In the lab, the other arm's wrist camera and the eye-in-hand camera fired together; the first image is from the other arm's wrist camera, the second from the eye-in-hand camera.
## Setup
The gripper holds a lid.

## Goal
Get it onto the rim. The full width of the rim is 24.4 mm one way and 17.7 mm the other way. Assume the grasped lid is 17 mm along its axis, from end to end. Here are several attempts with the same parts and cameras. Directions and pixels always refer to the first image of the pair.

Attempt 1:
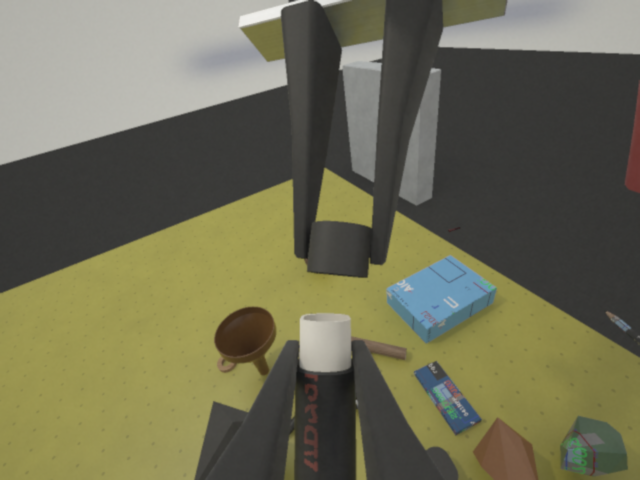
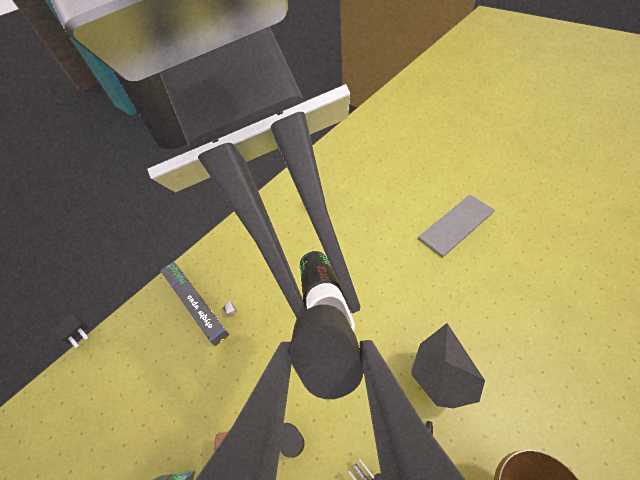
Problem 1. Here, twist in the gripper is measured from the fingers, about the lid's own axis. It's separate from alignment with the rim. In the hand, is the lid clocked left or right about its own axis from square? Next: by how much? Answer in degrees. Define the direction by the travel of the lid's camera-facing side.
Right, 26°

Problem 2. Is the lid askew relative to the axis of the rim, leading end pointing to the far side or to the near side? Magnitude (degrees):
0°

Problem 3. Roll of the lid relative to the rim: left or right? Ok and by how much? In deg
Right, 4°

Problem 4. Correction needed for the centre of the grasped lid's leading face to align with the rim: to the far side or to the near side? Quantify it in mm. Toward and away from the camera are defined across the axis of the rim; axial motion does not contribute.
Far side, 0.7 mm
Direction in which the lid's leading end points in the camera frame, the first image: [-0.10, 0.99, -0.11]

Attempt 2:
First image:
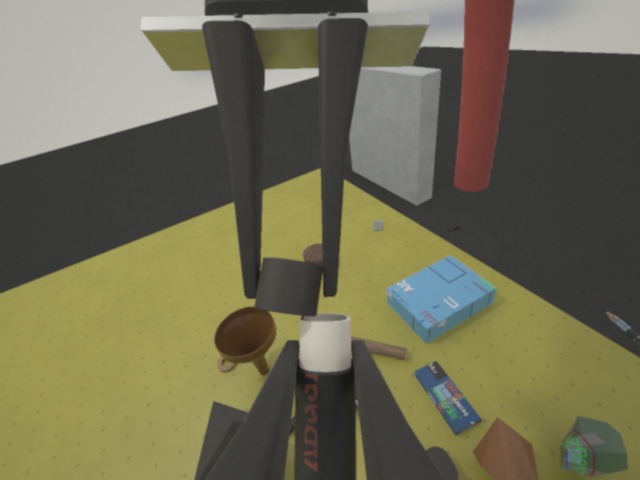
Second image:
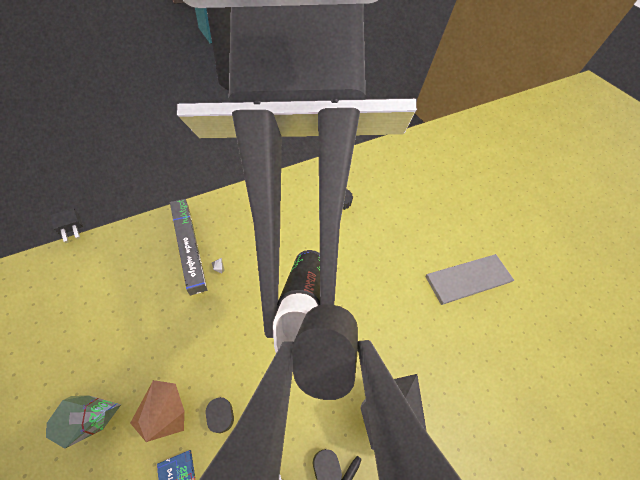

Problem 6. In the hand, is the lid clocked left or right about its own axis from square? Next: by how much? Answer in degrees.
0°

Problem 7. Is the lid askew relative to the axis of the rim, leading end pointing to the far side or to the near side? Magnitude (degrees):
Near side, 4°

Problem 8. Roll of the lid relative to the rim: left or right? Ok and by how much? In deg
0°

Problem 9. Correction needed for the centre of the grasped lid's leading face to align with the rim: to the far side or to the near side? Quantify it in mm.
0.0 mm
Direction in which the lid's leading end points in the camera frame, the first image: [-0.14, 0.97, -0.18]

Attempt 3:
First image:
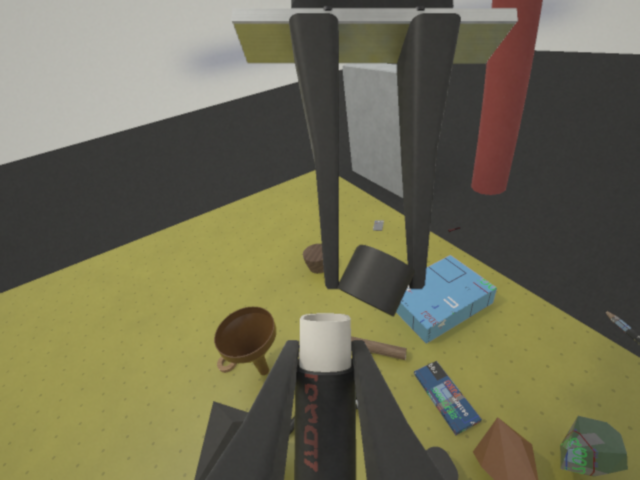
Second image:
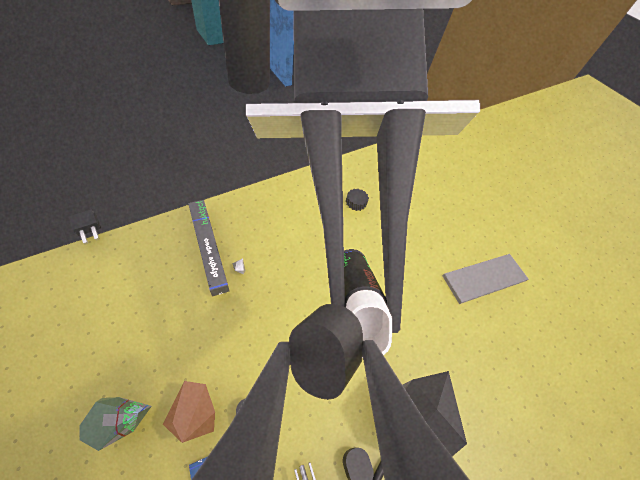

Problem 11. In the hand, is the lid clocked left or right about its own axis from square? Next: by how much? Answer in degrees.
Right, 2°

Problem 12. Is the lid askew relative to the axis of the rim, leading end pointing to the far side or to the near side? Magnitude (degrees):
Near side, 3°

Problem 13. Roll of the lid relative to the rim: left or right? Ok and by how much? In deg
Right, 1°
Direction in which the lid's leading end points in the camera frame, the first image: [-0.45, 0.88, -0.12]

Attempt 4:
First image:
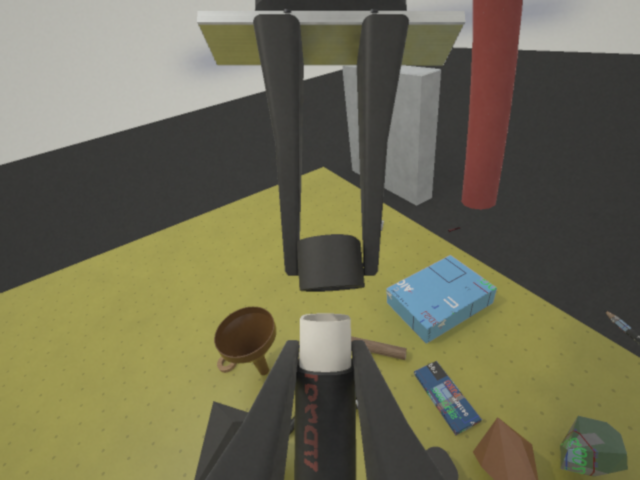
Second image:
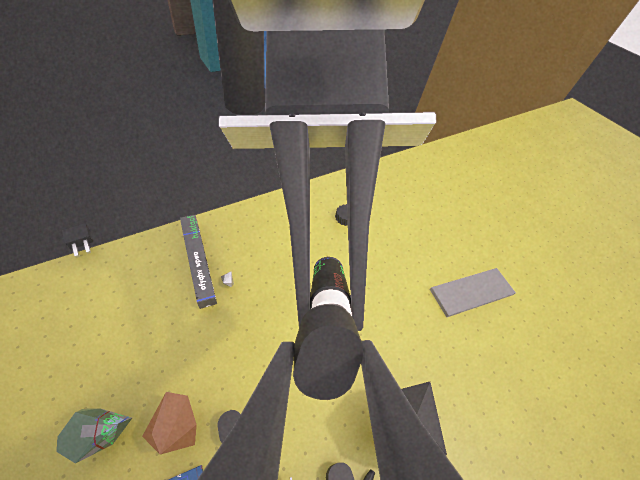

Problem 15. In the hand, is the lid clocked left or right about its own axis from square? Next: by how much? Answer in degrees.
Left, 18°

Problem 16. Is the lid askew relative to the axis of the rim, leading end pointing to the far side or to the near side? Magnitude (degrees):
Near side, 5°

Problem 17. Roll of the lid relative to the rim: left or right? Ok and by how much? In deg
Left, 18°

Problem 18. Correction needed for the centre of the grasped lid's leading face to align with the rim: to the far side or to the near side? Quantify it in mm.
Far side, 0.4 mm
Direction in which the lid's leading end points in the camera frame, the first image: [0.07, 0.98, -0.20]

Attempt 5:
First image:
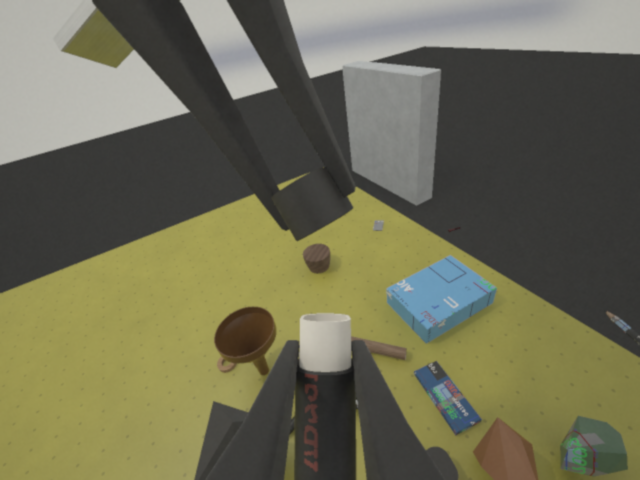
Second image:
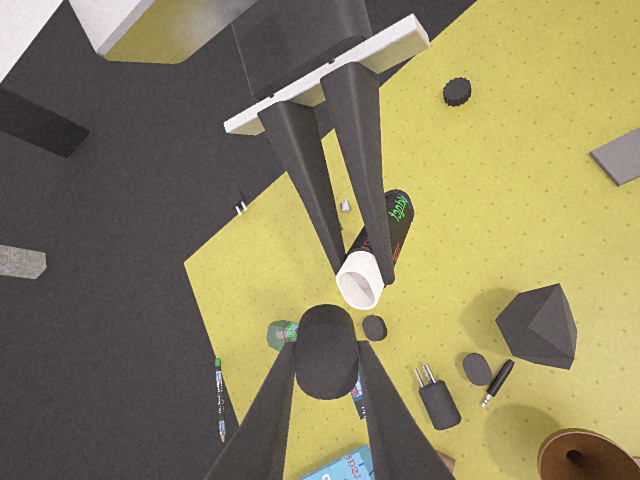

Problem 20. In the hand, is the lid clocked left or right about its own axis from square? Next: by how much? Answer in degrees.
0°

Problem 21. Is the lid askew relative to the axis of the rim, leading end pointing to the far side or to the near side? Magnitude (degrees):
Far side, 12°

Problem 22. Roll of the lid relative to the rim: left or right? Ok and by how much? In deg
Left, 21°

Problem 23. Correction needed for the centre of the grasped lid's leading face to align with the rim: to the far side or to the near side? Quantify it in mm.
Far side, 3.0 mm
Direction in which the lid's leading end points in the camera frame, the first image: [0.49, 0.87, 0.08]

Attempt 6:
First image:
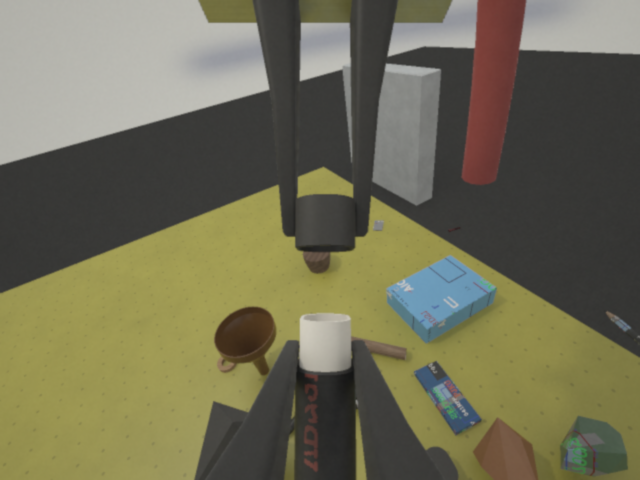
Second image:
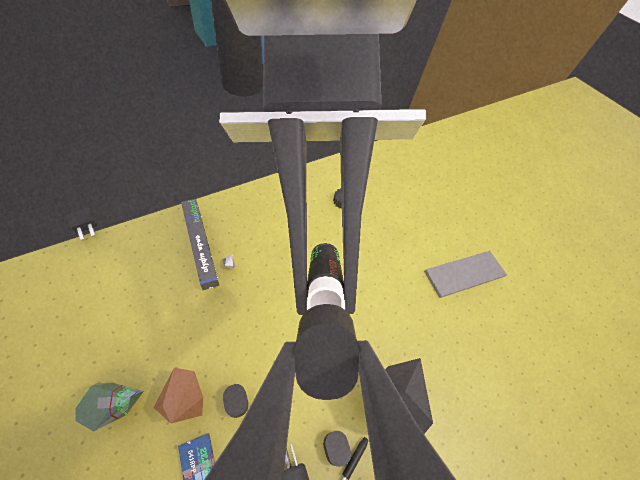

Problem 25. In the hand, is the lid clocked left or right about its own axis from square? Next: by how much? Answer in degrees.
0°

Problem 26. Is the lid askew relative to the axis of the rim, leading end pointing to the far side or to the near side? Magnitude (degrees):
0°

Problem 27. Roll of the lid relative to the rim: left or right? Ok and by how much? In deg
0°

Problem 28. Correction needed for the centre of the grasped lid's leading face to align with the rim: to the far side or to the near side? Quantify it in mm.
0.0 mm
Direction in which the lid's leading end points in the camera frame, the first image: [0.00, 0.99, -0.11]
